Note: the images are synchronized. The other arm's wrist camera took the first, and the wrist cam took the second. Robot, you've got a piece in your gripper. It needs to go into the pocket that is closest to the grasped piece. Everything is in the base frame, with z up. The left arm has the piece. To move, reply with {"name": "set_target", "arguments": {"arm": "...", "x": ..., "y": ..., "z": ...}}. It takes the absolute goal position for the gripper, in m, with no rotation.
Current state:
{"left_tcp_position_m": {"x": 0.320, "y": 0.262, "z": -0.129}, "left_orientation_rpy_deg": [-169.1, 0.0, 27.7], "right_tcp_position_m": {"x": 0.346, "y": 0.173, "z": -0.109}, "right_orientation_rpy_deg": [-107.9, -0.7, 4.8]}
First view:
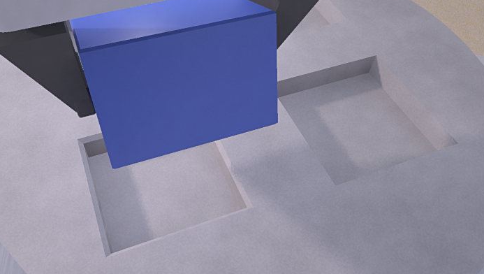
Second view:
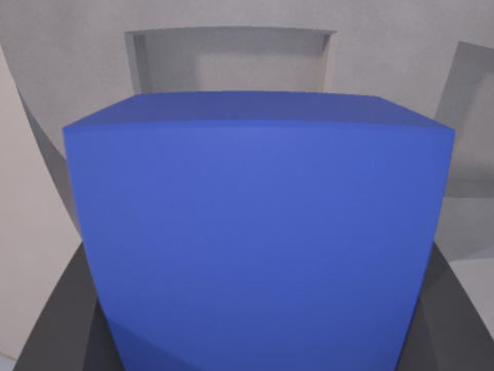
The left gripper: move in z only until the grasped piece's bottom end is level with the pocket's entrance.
{"name": "set_target", "arguments": {"arm": "left", "x": 0.320, "y": 0.262, "z": -0.167}}
